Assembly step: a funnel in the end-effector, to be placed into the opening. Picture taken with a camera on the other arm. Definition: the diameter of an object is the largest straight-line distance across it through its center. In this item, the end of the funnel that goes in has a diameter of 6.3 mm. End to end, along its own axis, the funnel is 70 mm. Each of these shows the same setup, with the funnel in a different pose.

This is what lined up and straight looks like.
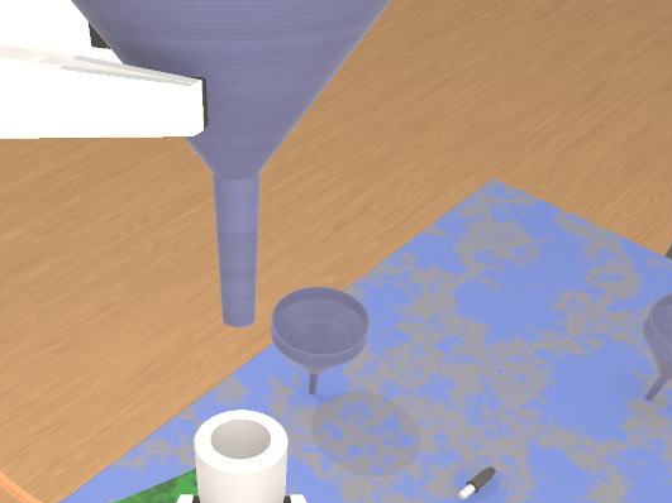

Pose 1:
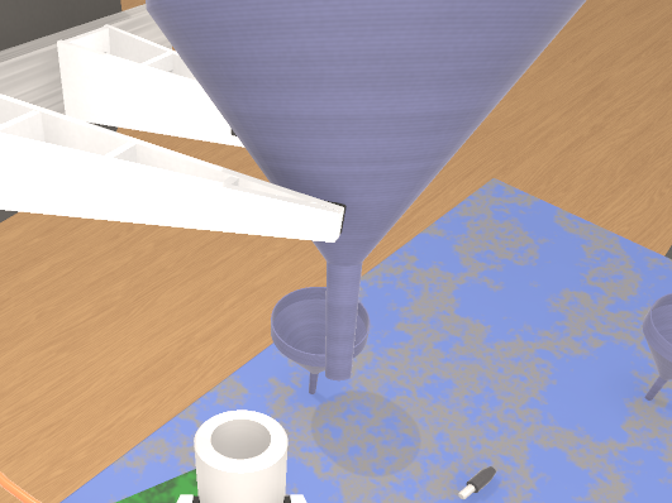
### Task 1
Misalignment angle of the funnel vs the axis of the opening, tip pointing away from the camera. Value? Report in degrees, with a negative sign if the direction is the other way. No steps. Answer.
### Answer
-11.7
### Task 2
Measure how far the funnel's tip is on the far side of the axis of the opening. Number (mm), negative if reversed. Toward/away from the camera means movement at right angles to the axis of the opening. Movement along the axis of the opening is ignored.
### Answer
18.1
